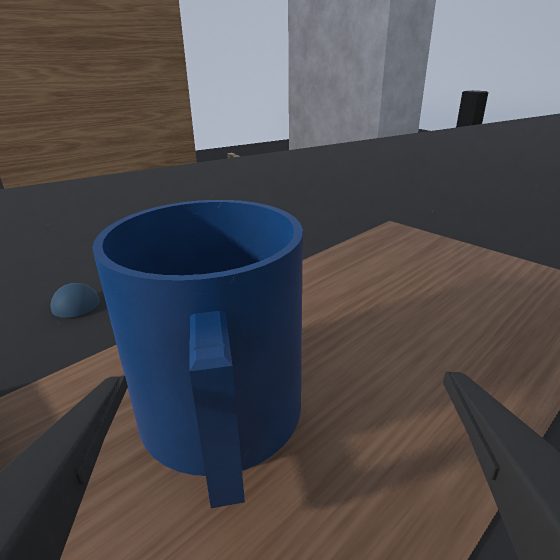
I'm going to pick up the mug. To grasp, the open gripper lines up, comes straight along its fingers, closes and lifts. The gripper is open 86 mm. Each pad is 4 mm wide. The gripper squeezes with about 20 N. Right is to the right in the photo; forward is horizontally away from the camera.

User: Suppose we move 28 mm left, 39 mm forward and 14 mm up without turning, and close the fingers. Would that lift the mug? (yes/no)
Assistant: no

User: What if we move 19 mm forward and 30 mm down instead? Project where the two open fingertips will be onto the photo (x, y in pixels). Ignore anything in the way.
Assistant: [162, 409] and [411, 406]

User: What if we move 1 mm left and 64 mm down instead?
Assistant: [159, 521] and [408, 519]
